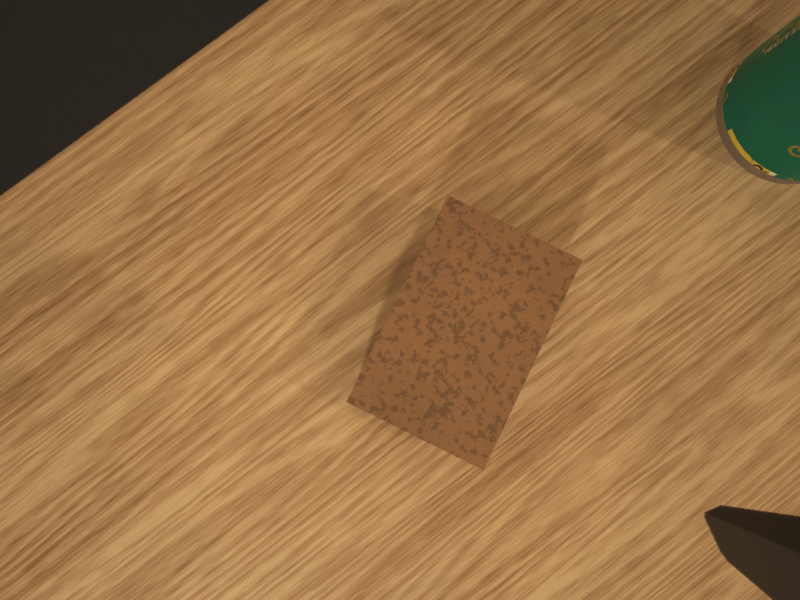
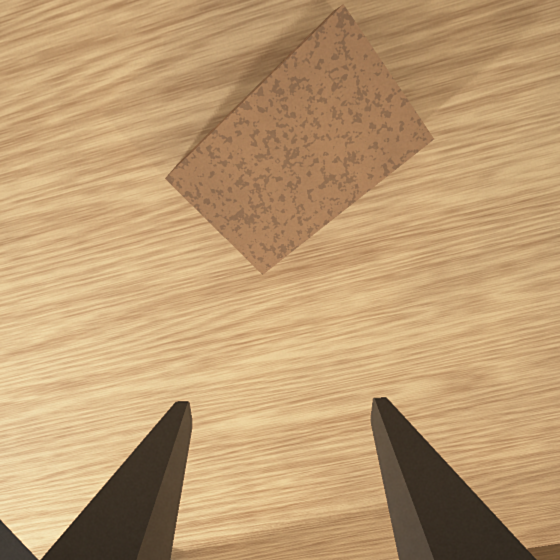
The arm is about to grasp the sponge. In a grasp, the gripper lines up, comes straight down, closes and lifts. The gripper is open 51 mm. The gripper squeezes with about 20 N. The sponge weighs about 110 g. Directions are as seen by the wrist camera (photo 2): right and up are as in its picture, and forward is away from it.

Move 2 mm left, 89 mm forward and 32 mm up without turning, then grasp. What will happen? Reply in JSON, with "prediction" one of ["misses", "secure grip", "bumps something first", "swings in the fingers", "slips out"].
{"prediction": "misses"}

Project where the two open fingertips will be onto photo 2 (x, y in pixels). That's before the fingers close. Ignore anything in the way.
(224, 290) and (327, 288)

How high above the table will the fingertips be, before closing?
18 mm
